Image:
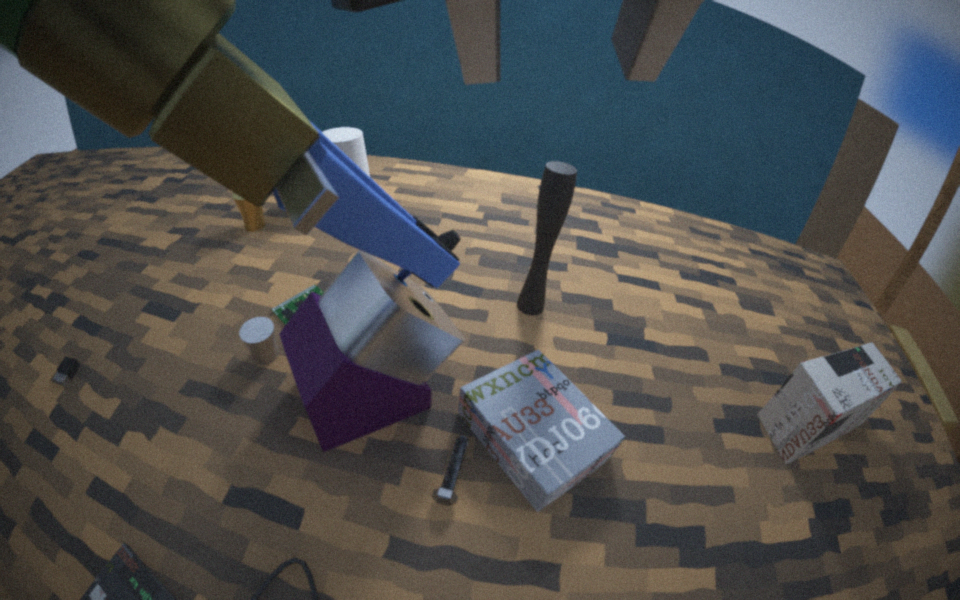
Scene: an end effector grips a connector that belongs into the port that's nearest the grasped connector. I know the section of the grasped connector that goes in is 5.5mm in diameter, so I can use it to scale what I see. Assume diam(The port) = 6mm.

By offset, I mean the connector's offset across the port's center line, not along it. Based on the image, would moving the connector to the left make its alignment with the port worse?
Yes
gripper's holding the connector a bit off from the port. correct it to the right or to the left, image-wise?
to the right
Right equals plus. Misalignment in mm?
-1.4 mm
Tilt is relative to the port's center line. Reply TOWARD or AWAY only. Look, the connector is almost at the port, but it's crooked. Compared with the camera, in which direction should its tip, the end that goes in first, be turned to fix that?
TOWARD
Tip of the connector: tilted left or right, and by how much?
Left by 11°
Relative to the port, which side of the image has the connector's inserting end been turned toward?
Left
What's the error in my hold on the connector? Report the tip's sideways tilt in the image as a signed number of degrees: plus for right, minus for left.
-11°
